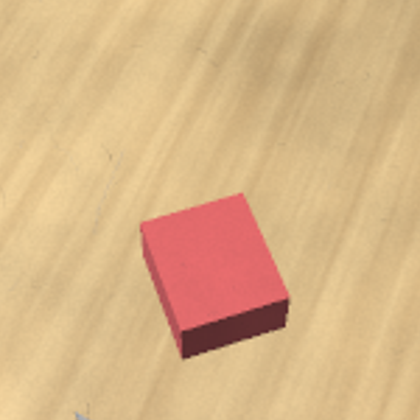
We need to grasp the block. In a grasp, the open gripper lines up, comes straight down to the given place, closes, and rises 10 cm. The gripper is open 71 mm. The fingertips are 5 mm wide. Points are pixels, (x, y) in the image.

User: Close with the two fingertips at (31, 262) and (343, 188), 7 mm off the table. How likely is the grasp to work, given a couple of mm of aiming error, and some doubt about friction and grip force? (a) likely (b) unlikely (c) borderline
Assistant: c
